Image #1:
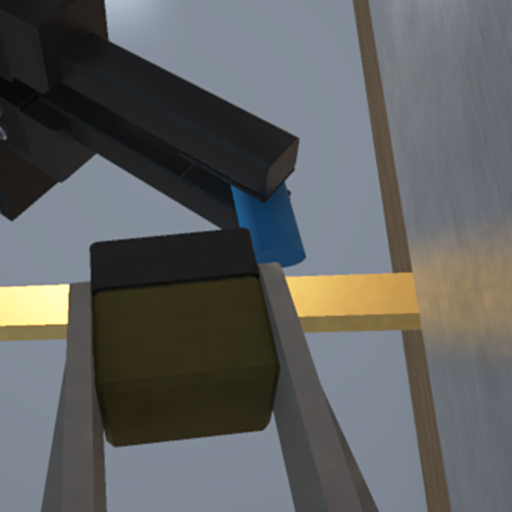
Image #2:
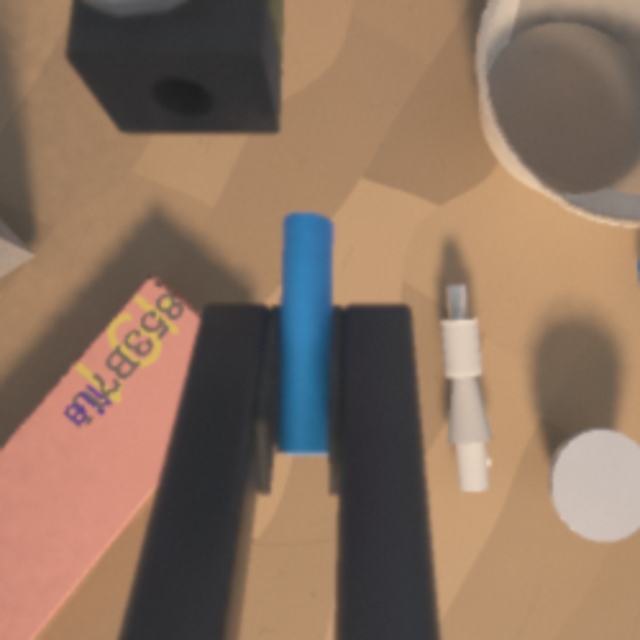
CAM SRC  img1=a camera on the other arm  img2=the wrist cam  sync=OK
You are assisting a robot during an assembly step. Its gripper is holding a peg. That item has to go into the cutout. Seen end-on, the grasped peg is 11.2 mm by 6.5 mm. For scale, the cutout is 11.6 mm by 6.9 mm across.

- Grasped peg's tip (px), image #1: [276, 258]
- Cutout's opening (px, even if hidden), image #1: [171, 271]
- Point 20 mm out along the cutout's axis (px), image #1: [159, 179]
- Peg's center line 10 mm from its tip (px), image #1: [266, 216]
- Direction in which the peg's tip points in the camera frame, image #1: [0.11, 0.73, -0.68]
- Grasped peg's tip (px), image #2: [308, 222]
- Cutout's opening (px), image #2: [183, 98]
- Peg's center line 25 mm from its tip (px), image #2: [304, 422]
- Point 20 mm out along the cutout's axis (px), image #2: [171, 273]
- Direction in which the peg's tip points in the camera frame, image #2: [0.00, -0.94, 0.34]
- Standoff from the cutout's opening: 9.4 mm
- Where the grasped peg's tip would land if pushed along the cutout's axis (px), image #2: [310, 154]
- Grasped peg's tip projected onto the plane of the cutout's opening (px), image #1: [287, 302]

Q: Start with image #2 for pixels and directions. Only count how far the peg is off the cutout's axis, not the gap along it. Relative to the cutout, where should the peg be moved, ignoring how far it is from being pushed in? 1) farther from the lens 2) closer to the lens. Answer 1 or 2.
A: 2

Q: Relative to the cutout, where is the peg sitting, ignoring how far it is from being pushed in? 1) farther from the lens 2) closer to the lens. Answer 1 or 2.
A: 1

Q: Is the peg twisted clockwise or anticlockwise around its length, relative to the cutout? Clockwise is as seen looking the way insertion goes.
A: Anticlockwise

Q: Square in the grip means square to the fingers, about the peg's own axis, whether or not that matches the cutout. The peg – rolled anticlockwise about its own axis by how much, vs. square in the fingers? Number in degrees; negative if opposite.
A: 6.1

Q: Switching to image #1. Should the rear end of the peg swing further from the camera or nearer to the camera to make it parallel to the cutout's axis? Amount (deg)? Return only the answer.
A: Nearer, 0.1 degrees
